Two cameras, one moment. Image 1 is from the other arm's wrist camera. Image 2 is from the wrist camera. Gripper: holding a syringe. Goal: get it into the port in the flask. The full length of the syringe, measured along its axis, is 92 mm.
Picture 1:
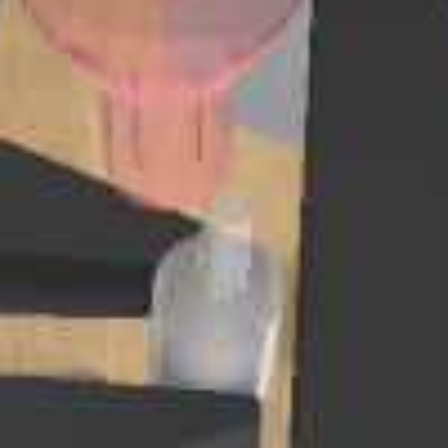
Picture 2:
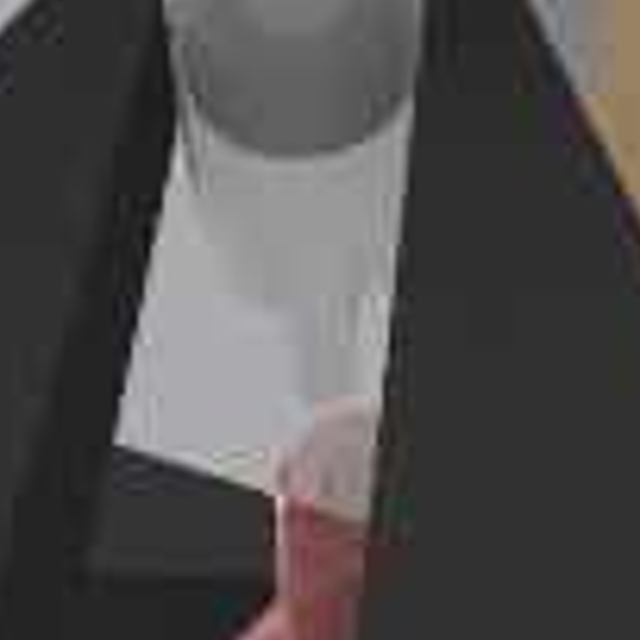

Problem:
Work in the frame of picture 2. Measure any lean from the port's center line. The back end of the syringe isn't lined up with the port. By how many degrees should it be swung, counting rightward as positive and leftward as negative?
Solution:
+2°
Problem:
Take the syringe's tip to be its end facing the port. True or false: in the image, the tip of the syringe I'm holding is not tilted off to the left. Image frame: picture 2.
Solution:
True
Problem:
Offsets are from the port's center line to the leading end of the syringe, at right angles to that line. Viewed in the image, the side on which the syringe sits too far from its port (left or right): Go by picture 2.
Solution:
Left
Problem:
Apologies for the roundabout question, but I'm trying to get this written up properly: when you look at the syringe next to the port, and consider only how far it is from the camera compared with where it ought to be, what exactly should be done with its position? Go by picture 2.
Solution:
Move it closer to the camera
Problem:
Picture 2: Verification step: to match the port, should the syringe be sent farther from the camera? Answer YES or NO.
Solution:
NO
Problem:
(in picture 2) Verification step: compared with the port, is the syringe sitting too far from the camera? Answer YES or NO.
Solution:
YES
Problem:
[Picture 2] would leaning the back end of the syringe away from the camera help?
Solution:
yes
